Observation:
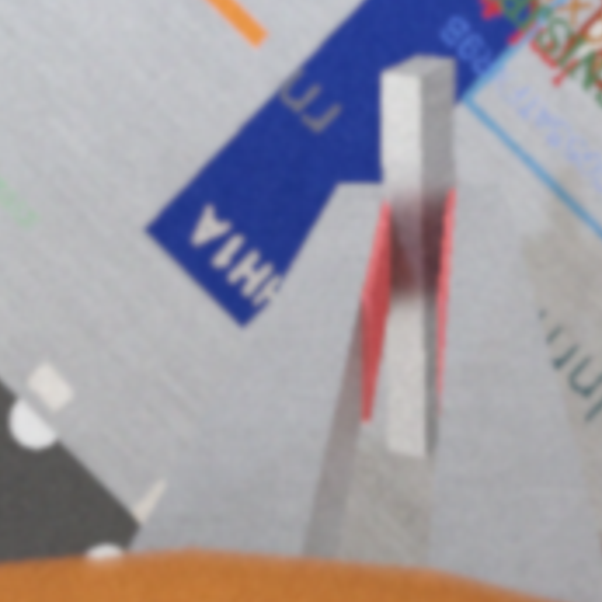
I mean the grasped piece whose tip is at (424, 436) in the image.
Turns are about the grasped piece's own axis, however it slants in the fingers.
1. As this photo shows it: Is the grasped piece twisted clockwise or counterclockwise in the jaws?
Clockwise

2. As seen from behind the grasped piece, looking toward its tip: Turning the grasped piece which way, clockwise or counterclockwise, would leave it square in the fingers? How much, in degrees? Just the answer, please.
Counterclockwise, 25°
